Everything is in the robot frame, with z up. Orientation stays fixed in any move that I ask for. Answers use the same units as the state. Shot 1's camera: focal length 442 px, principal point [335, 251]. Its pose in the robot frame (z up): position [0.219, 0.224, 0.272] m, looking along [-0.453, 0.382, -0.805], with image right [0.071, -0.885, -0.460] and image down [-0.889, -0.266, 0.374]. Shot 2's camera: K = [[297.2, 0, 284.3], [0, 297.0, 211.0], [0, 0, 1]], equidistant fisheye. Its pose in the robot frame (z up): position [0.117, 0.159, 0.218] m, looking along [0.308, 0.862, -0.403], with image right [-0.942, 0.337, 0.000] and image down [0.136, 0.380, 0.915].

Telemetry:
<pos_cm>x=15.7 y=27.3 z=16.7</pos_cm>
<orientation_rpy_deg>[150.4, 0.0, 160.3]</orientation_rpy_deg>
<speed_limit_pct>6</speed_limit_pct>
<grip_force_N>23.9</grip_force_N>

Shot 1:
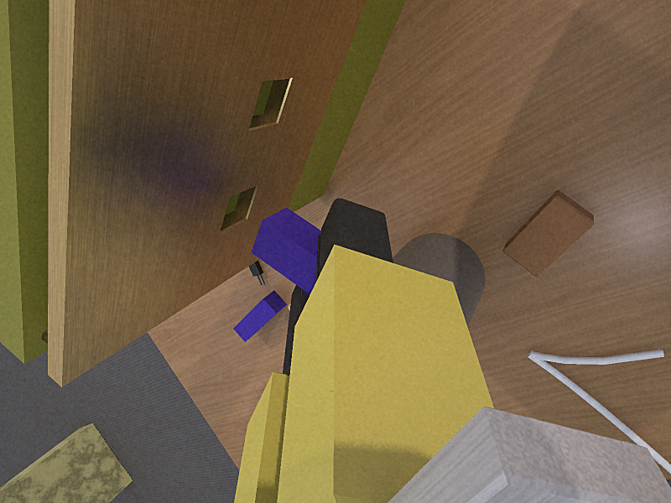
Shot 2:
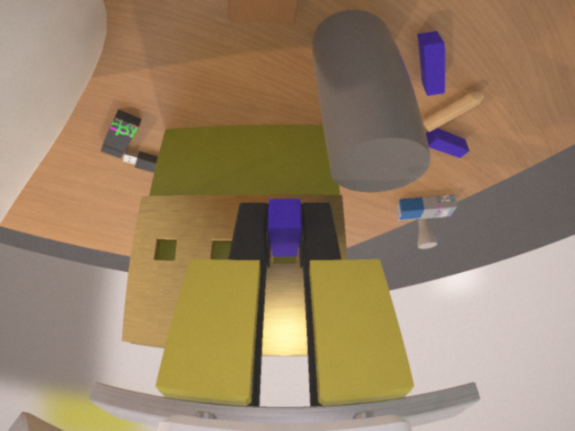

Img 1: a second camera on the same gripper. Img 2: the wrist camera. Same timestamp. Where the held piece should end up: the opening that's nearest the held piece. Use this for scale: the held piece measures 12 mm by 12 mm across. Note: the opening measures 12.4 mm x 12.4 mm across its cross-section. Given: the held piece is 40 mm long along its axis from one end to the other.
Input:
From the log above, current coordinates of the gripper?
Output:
x=15.7 y=27.3 z=16.7
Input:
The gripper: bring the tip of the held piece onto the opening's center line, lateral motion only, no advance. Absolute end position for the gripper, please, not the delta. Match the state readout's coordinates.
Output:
x=15.7 y=27.3 z=16.7
